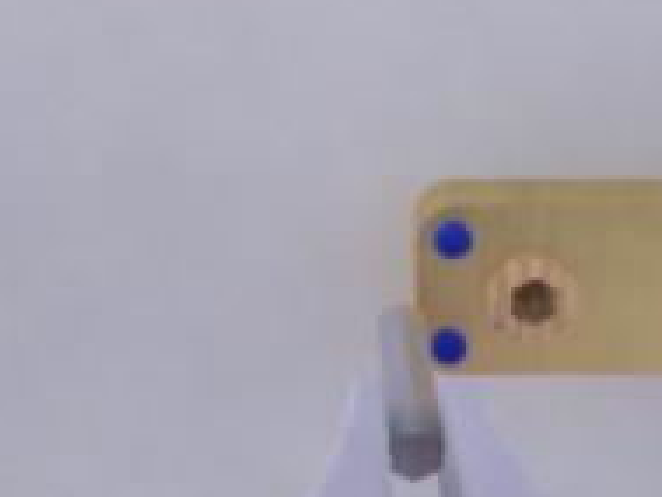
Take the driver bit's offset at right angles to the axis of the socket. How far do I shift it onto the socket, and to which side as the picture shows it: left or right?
21.3 mm to the right
